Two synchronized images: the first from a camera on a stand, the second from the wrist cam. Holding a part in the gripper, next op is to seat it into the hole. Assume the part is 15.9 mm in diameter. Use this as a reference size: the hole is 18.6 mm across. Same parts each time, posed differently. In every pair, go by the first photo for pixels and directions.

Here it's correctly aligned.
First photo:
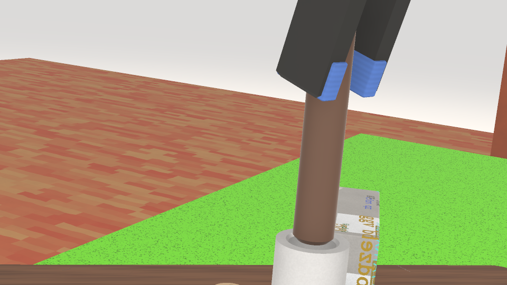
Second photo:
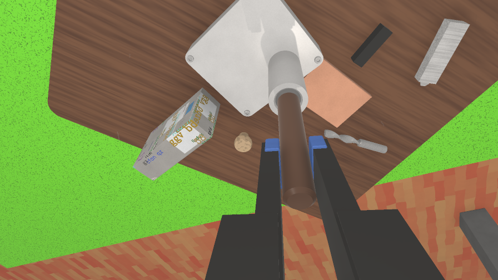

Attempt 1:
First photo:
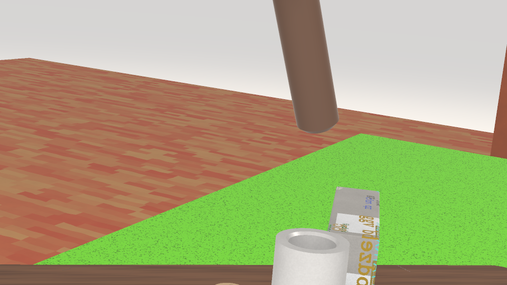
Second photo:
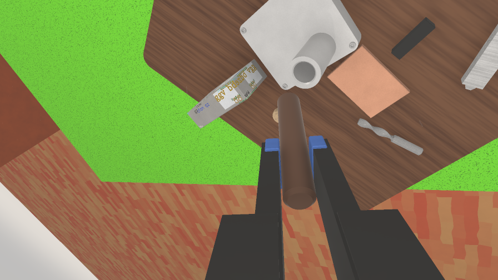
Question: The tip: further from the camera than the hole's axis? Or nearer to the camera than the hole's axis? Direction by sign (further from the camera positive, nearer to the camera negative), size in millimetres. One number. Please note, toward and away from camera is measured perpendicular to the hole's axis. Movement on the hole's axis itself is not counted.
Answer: 0
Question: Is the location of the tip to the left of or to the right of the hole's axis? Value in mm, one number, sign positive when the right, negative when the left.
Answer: -2
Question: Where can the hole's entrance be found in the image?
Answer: [312, 240]
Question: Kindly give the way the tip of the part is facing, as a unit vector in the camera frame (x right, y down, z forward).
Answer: [0.20, 0.87, 0.45]
